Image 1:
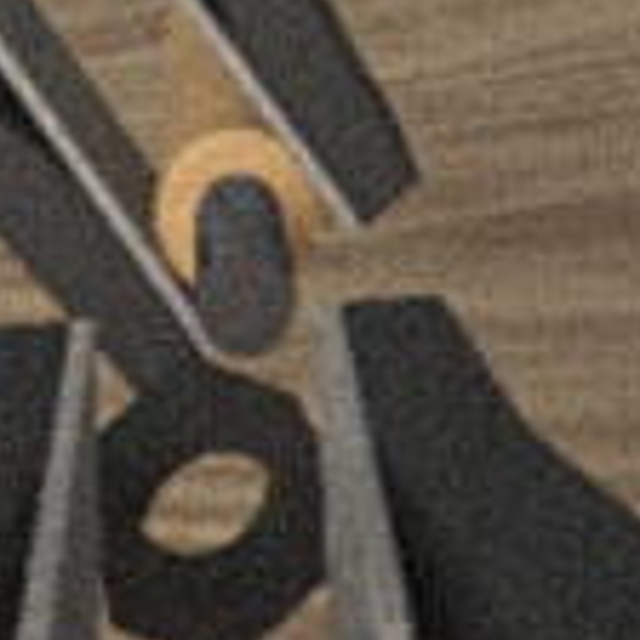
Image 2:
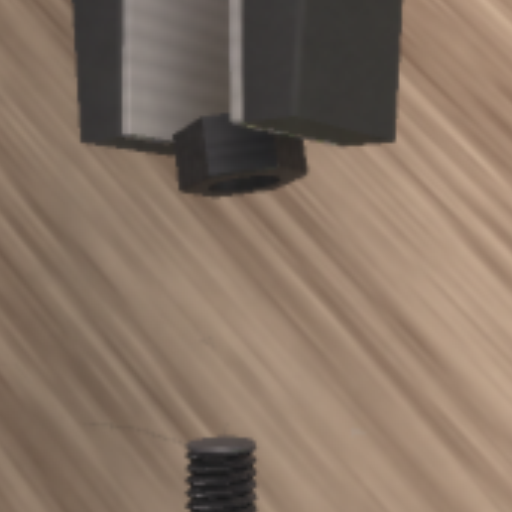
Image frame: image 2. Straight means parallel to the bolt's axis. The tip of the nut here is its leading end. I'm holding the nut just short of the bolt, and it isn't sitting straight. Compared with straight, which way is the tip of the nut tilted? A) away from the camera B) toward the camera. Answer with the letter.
B
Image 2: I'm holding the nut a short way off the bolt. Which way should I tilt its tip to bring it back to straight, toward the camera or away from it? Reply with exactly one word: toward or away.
away
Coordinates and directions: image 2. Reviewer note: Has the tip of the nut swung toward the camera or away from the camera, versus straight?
The tip has swung 6° toward the camera.
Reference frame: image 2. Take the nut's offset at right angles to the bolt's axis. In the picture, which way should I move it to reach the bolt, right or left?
left
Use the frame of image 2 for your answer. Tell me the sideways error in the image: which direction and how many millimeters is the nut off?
Right, 3 mm
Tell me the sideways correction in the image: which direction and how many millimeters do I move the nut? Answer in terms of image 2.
Left, 3 mm
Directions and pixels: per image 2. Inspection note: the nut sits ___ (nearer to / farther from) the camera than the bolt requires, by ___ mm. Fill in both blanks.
Nearer to, 2 mm
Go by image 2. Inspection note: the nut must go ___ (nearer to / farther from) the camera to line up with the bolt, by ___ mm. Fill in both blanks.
Farther from, 2 mm
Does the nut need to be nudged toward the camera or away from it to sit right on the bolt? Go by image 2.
Away from it
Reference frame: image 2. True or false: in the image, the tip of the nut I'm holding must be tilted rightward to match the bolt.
False
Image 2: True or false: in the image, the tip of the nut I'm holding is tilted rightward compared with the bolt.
True
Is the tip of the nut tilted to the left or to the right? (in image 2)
The tip is tilted to the right.
